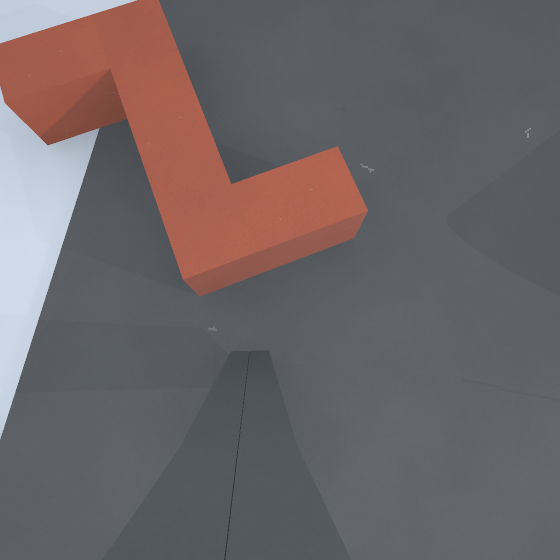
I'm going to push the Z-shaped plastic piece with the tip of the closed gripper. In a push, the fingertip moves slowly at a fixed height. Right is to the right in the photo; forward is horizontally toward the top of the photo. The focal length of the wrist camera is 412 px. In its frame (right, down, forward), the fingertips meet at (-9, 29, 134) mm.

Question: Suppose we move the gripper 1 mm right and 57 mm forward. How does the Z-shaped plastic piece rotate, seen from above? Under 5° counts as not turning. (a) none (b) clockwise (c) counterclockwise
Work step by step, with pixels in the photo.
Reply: The push goes from (251, 369) to (255, 207).
In the photo, it goes mostly up.
The center of mass is at (178, 145). Projected to the push's height, it's at (182, 155).
The push's line passes right of the center of mass.
Pushing up, right of the center of mass, turns it counterclockwise.
Answer: c

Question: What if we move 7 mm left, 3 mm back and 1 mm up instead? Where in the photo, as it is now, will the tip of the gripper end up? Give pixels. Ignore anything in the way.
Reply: (230, 380)

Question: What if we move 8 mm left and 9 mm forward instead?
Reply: (227, 341)

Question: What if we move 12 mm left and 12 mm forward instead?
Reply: (215, 331)

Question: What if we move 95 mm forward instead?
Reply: (255, 113)
